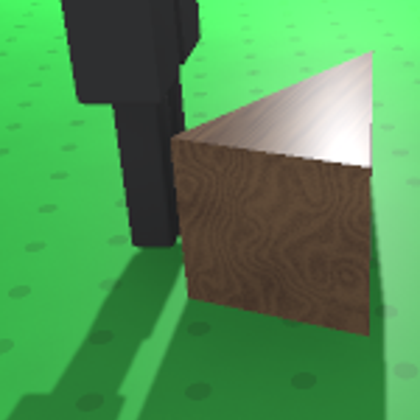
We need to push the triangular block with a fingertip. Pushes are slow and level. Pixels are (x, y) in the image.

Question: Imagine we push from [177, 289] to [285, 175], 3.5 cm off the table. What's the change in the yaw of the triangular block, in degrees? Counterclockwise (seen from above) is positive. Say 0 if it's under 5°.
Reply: 0
